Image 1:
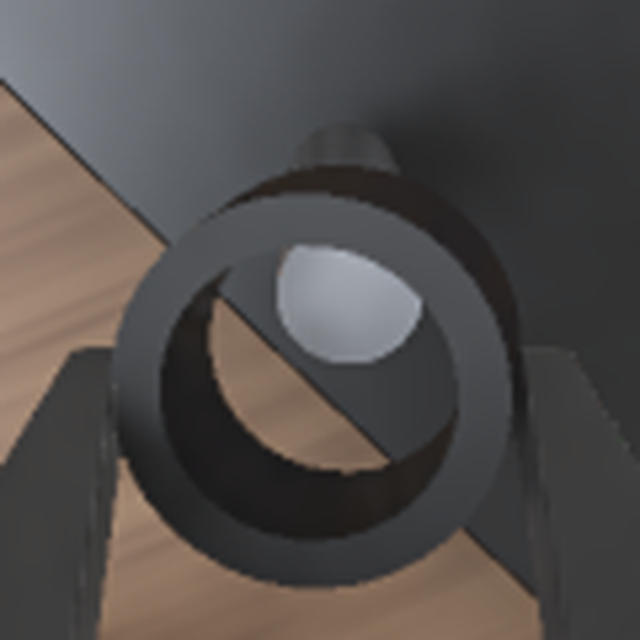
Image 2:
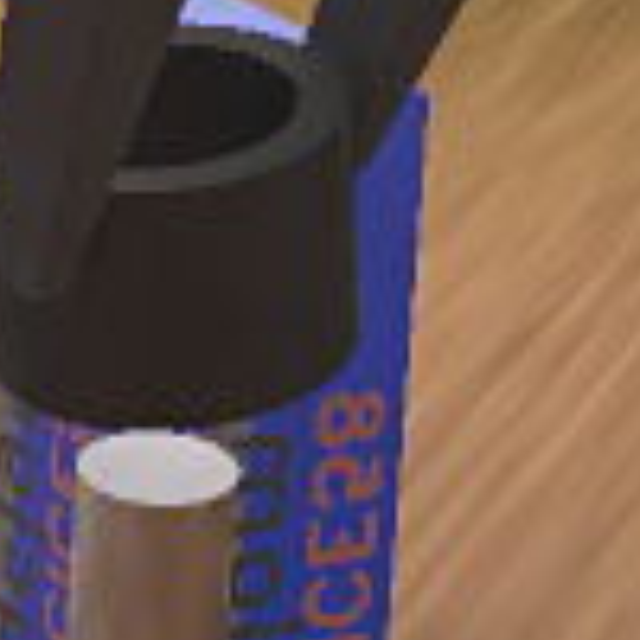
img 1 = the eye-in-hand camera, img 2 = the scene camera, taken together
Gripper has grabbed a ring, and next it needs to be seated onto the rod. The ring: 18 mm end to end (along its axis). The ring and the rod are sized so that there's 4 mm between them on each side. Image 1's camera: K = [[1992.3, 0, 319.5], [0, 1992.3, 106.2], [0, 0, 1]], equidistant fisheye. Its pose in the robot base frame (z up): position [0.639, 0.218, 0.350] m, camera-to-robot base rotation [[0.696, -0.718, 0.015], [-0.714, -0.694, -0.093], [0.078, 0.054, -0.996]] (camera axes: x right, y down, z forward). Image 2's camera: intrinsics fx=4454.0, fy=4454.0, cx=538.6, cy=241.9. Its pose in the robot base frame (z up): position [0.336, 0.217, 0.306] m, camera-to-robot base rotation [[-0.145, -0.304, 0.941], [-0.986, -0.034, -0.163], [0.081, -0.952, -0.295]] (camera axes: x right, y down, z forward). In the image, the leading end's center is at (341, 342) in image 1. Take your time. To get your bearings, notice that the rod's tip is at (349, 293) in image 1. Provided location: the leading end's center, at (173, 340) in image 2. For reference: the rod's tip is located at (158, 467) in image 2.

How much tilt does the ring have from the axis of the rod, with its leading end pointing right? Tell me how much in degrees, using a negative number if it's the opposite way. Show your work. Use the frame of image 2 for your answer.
Leading end at (173, 340)
10 mm back along its center line: (163, 212)
If it were straight, that would be at (182, 208)
The difference has a component of 18.8 px left
At about 14.63 px/mm, that's 18.8 / 14.63 = 1.3 mm
Its tail end leans asin(1.3 / 10) = 7° that way, so its leading end points right
Final answer: 7
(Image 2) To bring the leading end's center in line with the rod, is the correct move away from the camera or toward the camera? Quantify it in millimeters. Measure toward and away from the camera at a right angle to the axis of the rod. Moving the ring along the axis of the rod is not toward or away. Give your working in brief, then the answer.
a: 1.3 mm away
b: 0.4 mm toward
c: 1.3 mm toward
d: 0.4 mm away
Image 2: leading end at (173, 340), rod at (158, 467)
Image 1: leading end at (341, 342), rod at (349, 293)
Let g be the gap along the axis, d the offset away from image 2's camera, and s the offset to the right in image 2
s ≈ 0.4 mm
In image 2 it looks 8.9 mm out along the axis: 0.89 g + 0.45 d = 8.9
In image 1 it looks -0.8 mm across the axis (right is positive): 0.8 d + 0.6 s = -0.8
Solving: g = 10.7 mm, d = -1.3 mm
Final answer: a
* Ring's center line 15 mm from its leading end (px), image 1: (314, 385)
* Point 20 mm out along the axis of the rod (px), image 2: (176, 209)
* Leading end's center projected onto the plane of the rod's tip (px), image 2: (163, 476)
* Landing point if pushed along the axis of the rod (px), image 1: (340, 308)
